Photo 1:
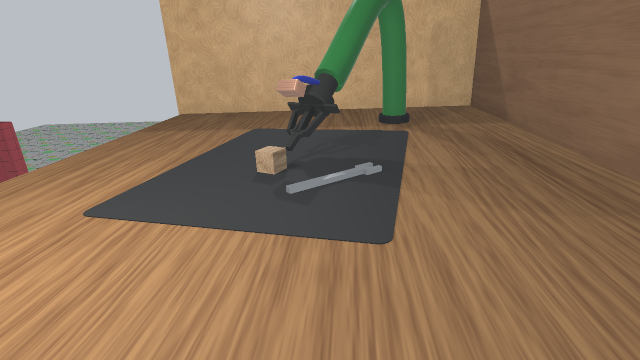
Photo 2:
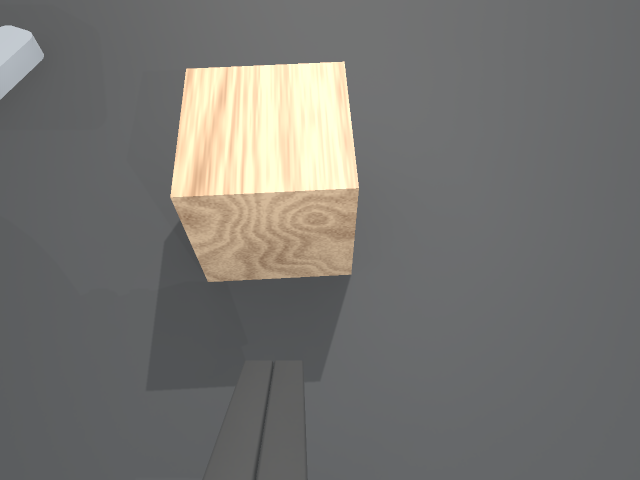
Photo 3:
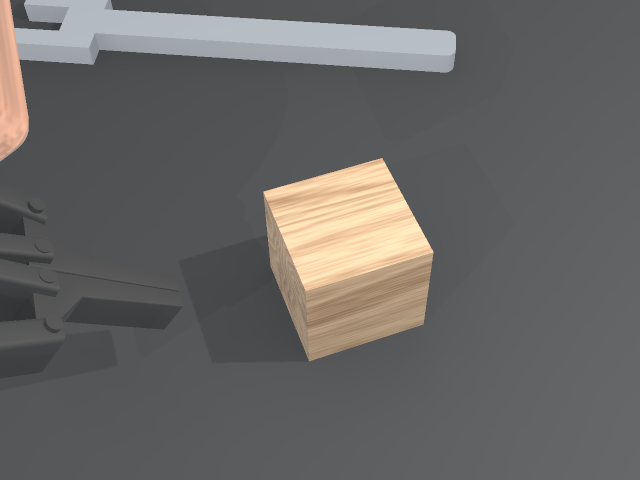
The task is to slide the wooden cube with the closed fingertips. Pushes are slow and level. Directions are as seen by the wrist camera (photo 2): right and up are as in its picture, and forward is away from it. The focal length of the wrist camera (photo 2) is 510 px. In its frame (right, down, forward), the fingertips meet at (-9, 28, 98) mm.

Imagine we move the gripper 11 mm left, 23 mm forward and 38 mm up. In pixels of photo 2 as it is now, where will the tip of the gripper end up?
(235, 197)

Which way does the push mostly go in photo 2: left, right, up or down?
up

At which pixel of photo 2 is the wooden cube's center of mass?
(273, 177)

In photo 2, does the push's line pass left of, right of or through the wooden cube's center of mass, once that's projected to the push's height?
Left of it

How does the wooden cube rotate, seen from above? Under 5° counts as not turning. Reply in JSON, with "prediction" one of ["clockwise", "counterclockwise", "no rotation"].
{"prediction": "clockwise"}
